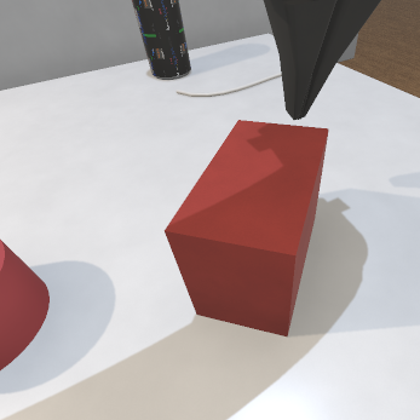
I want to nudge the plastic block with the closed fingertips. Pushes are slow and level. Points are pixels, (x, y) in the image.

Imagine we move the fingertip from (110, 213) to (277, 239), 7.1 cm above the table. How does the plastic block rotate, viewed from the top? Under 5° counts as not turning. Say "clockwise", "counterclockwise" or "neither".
counterclockwise

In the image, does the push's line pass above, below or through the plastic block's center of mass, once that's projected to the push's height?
Below it

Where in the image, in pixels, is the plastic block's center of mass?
(261, 223)

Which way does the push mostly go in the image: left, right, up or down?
right
